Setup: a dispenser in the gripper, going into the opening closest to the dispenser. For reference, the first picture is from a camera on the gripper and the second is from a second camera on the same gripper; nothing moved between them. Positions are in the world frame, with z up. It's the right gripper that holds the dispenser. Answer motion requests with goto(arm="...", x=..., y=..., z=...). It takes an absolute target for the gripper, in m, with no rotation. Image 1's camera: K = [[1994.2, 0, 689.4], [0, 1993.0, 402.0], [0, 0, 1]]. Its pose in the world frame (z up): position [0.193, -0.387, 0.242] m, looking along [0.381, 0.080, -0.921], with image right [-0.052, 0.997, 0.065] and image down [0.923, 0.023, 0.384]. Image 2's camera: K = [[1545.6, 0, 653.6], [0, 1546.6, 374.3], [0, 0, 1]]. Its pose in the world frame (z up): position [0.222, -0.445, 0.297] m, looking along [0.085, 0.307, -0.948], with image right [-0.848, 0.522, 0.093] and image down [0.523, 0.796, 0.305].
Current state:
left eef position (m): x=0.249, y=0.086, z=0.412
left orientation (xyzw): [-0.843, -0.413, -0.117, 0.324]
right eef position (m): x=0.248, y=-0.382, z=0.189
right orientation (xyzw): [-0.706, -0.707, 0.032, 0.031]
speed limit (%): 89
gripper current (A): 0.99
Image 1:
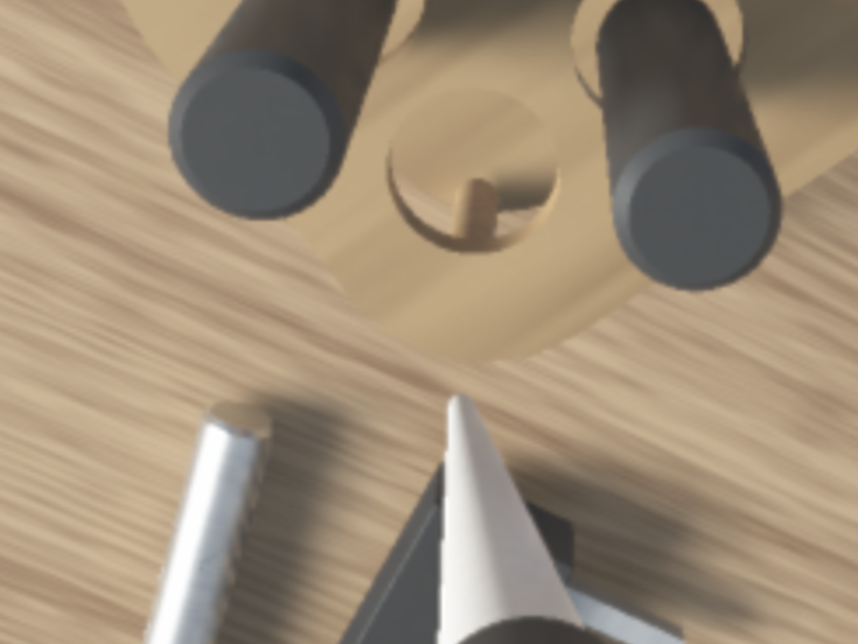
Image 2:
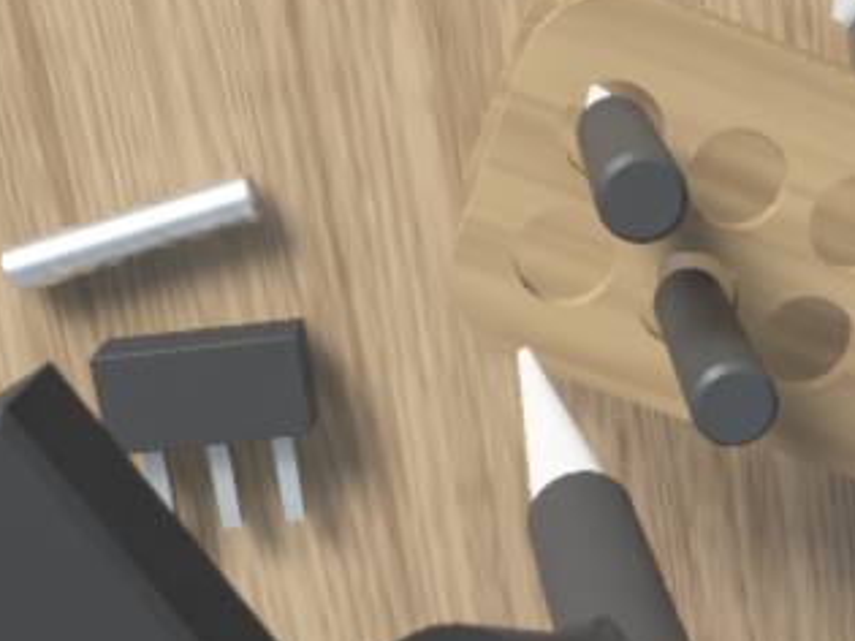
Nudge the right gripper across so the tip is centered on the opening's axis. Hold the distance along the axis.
goto(arm="right", x=0.240, y=-0.382, z=0.189)
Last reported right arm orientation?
[-0.706, -0.707, 0.032, 0.031]
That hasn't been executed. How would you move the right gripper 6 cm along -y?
goto(arm="right", x=0.248, y=-0.442, z=0.189)
